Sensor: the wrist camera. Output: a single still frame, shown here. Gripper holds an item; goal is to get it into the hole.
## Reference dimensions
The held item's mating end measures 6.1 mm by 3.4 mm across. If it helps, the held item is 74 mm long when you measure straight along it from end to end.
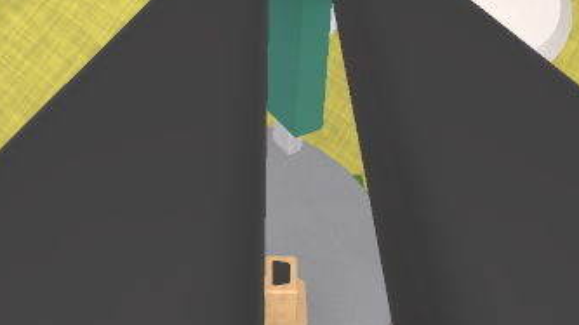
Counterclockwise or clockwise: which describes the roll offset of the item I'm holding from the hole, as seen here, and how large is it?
Counterclockwise, 31°.
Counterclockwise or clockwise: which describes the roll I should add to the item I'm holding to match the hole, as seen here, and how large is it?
Clockwise, 31°.
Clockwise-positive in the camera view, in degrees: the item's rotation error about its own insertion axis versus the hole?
-31°
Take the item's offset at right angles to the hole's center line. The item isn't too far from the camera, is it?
Yes, it is.
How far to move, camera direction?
6.4 mm toward the camera.
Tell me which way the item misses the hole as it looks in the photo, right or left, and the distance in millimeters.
Right, 0.6 millimeters
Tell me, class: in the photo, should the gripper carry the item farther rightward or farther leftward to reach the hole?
It should carry it farther leftward.
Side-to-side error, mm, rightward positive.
0.6 mm
